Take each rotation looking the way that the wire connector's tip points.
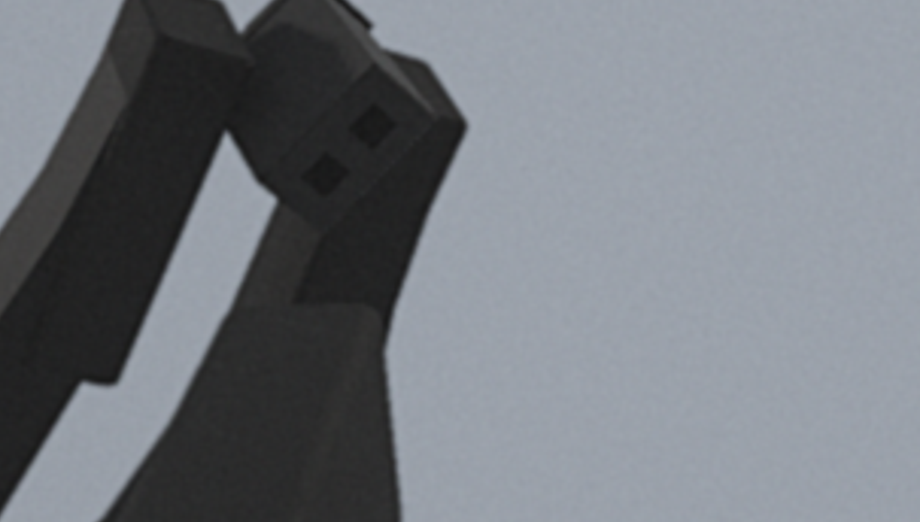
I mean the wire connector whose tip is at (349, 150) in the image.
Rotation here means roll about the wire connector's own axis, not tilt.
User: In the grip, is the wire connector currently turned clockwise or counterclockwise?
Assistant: Counterclockwise
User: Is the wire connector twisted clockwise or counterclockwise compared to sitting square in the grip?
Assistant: Counterclockwise
